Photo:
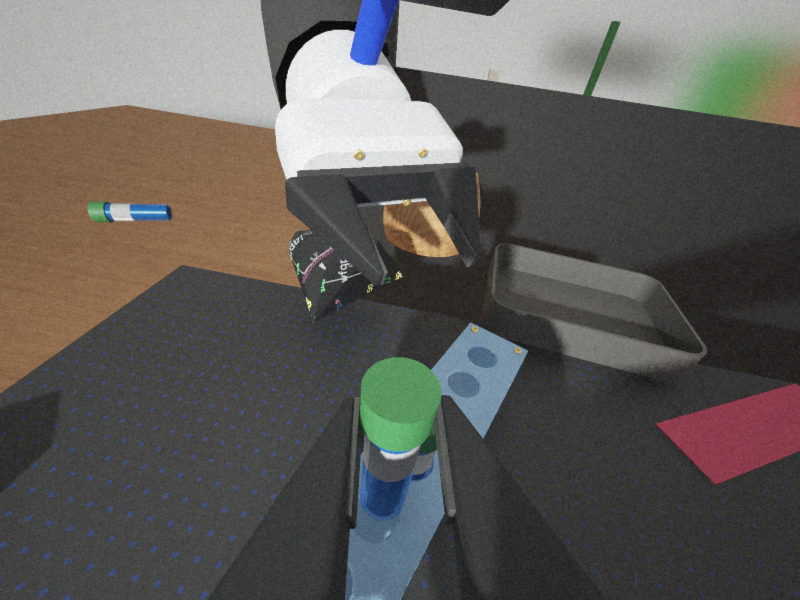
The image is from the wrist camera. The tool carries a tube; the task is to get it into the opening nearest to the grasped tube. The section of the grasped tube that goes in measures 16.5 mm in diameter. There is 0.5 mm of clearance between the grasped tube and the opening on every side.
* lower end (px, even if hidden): [382, 497]
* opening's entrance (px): [375, 512]
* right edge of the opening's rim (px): [397, 517]
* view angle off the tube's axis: 21.5 deg
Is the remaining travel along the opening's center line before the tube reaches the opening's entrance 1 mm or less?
no
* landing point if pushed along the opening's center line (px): [380, 505]
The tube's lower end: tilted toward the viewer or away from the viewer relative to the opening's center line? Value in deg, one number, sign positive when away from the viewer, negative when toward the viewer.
-0.2
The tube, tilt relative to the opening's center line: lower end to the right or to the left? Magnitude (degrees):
right, 0.3 deg
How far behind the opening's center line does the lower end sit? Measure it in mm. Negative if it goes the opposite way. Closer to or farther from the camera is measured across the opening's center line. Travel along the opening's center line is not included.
2.8
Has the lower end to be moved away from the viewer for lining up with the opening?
no
